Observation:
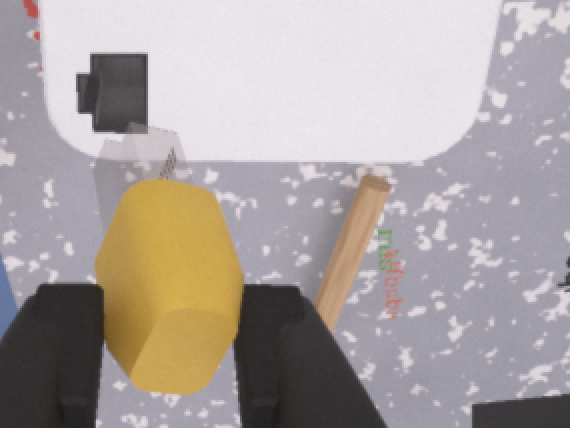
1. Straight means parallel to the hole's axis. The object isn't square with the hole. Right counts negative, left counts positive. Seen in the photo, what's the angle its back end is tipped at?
-10°

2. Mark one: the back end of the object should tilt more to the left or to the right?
left

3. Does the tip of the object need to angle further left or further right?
Further right

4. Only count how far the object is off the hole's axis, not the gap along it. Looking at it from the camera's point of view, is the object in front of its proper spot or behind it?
front

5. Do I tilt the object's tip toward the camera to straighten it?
No.

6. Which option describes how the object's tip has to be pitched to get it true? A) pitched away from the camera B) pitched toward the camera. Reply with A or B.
A

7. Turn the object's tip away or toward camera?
away

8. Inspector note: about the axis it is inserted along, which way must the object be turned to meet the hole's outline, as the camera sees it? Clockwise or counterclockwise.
counterclockwise

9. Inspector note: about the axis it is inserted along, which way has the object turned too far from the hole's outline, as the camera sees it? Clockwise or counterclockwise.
clockwise

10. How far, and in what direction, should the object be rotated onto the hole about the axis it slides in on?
20 degrees counterclockwise

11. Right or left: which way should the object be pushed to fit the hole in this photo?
It should be pushed to the left.

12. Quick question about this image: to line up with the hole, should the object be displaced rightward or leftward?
It should be displaced leftward.
